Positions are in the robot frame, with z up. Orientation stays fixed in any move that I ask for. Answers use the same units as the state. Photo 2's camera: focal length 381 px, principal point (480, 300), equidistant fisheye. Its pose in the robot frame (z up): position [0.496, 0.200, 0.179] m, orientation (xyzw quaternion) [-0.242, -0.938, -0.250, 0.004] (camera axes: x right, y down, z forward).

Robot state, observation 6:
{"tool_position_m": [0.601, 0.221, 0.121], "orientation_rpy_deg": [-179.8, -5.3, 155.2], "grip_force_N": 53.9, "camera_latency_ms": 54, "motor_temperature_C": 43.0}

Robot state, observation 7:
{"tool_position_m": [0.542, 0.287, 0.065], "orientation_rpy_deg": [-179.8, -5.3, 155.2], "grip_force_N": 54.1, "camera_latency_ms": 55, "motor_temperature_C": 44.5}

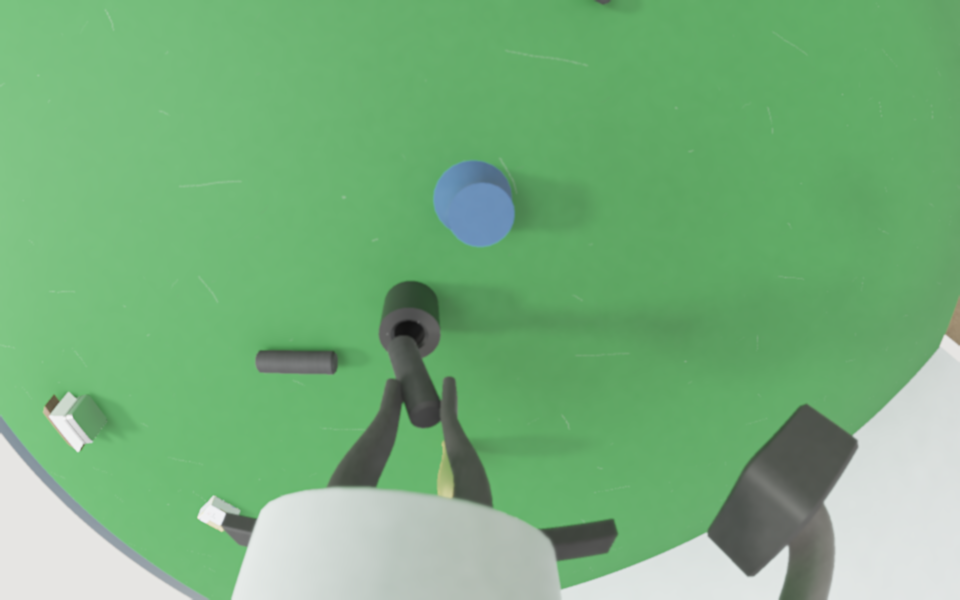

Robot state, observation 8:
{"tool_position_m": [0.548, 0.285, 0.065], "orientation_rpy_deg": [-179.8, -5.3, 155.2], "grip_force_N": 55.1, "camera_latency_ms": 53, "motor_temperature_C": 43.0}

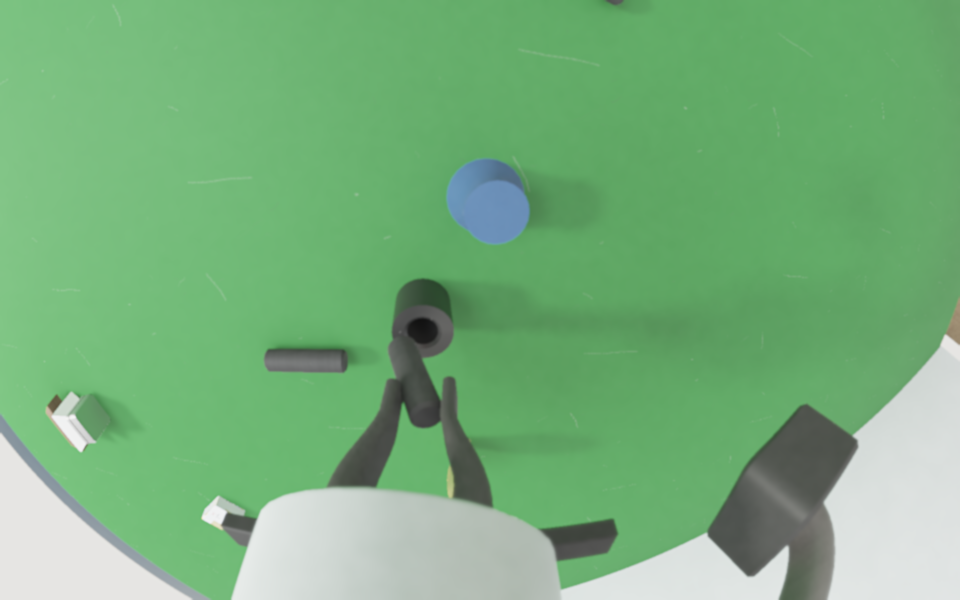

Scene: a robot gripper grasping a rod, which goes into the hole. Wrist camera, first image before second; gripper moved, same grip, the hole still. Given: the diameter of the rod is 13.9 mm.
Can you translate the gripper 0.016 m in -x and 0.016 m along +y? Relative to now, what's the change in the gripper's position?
[-0.016, 0.016, 0.000]

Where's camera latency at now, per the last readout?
53 ms

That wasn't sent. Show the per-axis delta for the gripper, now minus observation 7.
[0.006, -0.002, 0.000]
